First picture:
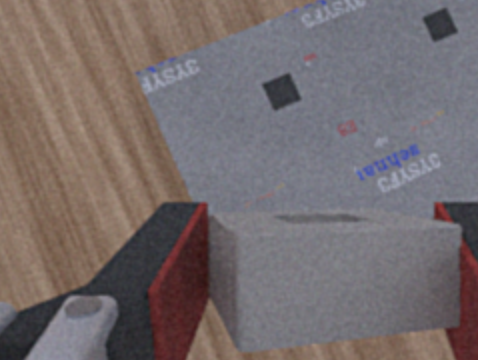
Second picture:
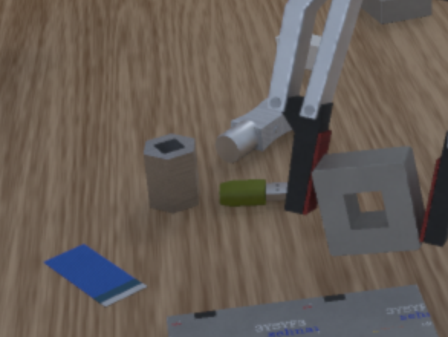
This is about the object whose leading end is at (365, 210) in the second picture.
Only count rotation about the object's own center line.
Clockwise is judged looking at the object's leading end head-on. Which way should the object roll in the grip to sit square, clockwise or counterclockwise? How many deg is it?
19° clockwise
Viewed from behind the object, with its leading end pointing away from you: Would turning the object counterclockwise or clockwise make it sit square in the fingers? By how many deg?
19° counterclockwise
